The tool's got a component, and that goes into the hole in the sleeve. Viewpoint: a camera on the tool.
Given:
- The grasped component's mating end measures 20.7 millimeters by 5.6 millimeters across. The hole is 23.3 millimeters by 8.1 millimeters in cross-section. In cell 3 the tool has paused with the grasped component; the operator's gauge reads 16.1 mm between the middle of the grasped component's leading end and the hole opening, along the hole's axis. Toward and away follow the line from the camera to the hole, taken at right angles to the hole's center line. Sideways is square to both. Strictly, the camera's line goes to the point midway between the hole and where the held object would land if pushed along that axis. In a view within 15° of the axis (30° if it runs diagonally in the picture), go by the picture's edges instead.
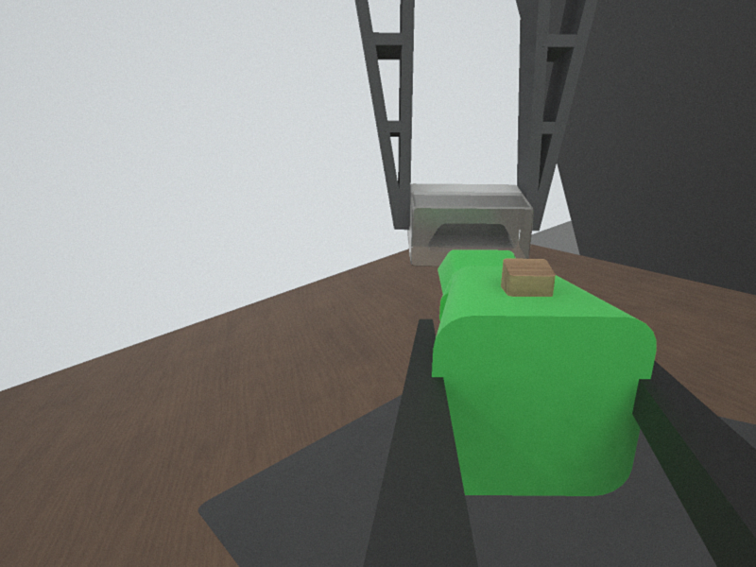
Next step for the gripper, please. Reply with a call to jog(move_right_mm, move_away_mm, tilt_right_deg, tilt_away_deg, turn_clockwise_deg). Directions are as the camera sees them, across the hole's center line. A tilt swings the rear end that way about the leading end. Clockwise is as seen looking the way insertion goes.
jog(0.0, 0.0, 0, 0, 0)

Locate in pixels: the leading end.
(479, 259)

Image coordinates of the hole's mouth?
(471, 237)

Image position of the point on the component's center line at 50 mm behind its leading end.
(518, 363)

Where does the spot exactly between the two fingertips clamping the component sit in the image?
(512, 328)

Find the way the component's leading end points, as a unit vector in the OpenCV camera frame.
[0.00, -0.40, 0.91]

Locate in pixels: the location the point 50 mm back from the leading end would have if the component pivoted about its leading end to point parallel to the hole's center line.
(518, 363)

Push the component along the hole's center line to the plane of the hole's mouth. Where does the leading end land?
(471, 237)
